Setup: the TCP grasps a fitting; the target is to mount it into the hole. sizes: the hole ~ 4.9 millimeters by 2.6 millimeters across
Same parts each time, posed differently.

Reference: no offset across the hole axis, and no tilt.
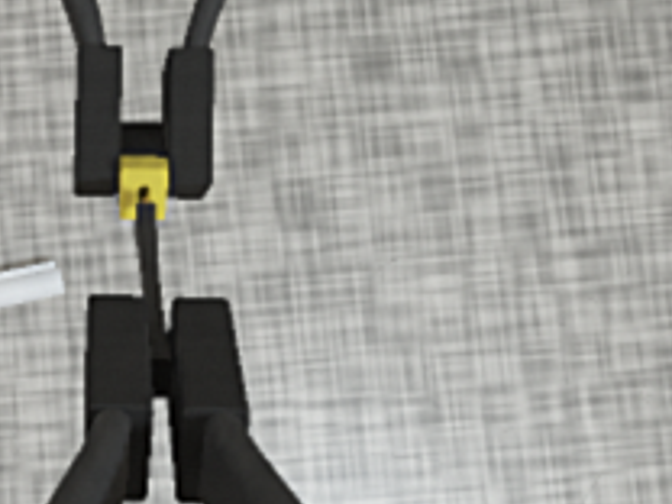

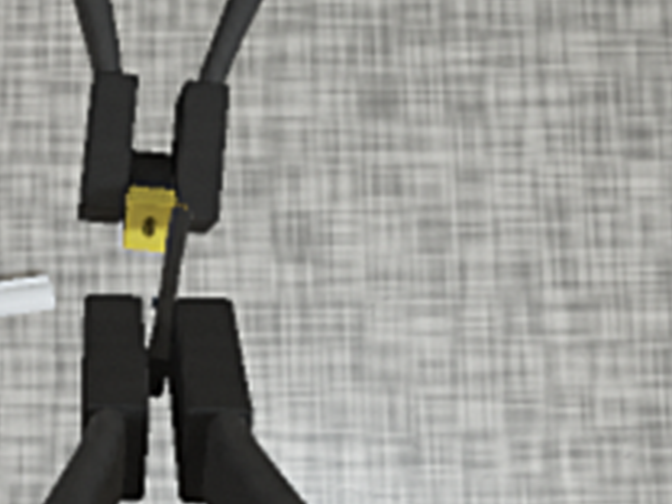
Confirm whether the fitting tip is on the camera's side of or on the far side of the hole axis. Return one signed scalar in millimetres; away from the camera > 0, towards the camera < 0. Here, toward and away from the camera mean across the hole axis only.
-4

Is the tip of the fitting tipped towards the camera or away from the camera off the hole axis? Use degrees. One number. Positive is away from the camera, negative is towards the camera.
2
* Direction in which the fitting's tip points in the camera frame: [0.18, -0.46, 0.87]
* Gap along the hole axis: 1 mm
